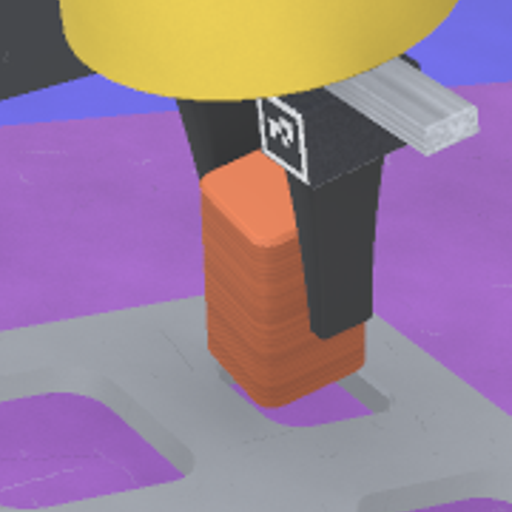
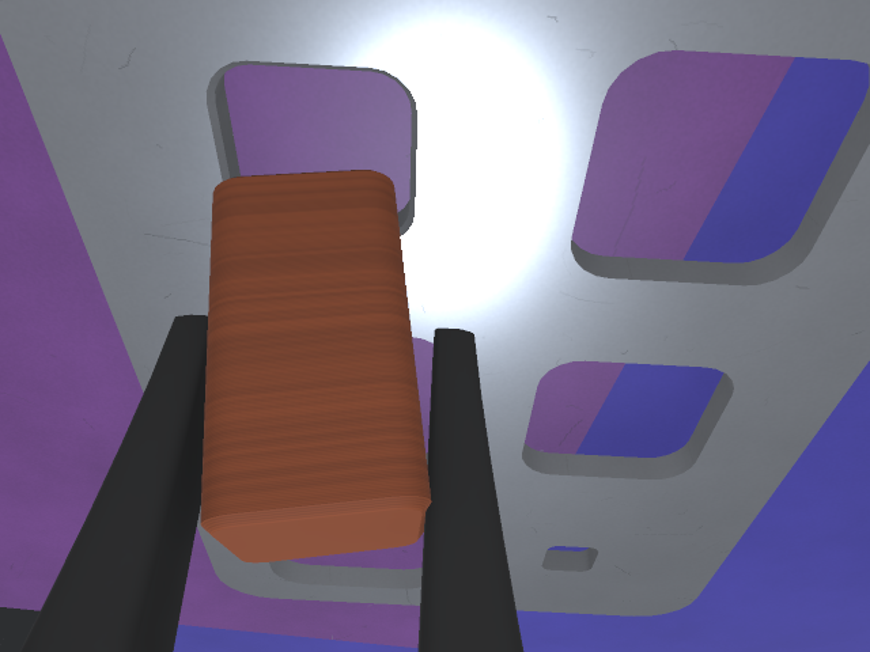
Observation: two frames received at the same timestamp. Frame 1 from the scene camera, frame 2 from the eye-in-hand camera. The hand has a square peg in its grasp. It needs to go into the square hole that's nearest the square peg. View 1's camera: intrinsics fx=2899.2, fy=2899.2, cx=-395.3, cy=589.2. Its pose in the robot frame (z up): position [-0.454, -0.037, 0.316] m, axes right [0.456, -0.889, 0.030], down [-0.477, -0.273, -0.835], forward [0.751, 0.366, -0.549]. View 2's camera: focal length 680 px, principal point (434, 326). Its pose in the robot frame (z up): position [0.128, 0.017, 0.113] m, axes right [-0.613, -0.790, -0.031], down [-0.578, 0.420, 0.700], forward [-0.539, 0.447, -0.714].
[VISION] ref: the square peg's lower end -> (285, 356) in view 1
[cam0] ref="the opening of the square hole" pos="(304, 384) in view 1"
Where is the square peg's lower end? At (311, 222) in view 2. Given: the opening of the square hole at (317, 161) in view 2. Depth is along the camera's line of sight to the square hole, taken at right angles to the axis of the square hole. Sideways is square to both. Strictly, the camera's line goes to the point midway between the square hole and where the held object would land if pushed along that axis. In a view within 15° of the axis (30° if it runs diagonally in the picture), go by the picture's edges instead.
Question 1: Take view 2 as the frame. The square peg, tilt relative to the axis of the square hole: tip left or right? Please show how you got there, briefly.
Tip at (311, 222)
30 mm back along its center line: (319, 402)
If it were straight, that would be at (272, 365)
The difference has a component of 57.7 px right
At about 7.81 px/mm, that's 57.7 / 7.81 = 7.4 mm
Its rear end leans asin(7.4 / 30) = 14° that way, so its tip points left
Final answer: Left

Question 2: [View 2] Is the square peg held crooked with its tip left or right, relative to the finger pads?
Left

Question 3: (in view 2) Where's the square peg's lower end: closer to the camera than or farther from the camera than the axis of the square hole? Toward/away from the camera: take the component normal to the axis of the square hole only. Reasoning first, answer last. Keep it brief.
View 2: tip at (311, 222), square hole at (317, 161)
View 1: tip at (285, 356), square hole at (304, 384)
Let g be the gap along the axis, d the offset away from view 2's camera, and s the offset to the right in view 2
s ≈ 1.7 mm
In view 2 it looks 9.1 mm out along the axis: 0.54 g + 0.84 d - 0.01 s = 9.1
In view 1 it looks 5.2 mm out along the axis: 0.88 g - 0.17 d - 0.44 s = 5.2
Solving: g = 7.9 mm, d = 5.8 mm
Final answer: Farther

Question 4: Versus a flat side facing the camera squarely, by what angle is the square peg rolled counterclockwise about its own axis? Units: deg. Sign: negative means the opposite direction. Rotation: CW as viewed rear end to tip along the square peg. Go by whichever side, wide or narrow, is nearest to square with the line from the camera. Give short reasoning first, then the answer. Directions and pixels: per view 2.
Across its tip, its midline runs from (234, 227) to (386, 217)
Square to the camera, that would run from (233, 223) to (386, 221)
So it's rolled about 4° counterclockwise
Final answer: 4

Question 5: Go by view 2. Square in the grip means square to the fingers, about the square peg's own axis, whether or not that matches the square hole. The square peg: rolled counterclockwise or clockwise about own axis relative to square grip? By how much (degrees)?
1° clockwise

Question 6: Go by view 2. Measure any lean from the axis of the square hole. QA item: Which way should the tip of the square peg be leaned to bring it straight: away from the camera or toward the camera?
The tip should be leaned 14° away from the camera.
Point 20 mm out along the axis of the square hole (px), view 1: (320, 300)
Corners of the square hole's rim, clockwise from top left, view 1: (208, 364), (323, 342), (402, 405), (285, 429)
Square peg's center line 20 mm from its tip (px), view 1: (284, 287)
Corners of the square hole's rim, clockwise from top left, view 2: (205, 65), (412, 76), (408, 241), (238, 232)
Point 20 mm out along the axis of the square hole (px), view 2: (294, 239)
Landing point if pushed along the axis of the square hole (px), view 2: (318, 194)
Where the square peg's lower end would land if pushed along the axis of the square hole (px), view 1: (280, 388)
